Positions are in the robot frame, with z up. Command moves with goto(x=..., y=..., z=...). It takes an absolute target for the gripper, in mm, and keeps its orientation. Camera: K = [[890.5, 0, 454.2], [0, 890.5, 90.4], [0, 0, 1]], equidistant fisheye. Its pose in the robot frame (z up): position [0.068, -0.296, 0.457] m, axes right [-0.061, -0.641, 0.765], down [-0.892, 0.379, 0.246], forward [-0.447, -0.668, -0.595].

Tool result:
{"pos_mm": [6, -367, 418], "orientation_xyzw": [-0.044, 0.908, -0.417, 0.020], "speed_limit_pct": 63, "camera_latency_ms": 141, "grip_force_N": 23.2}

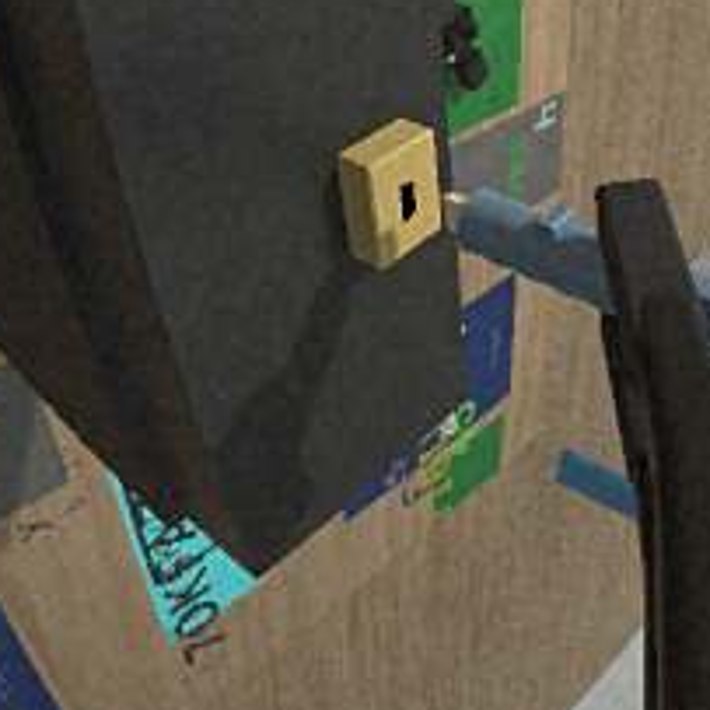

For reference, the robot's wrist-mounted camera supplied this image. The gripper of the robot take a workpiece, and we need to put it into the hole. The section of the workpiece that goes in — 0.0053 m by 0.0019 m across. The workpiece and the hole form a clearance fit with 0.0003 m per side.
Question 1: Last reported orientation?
[-0.044, 0.908, -0.417, 0.020]
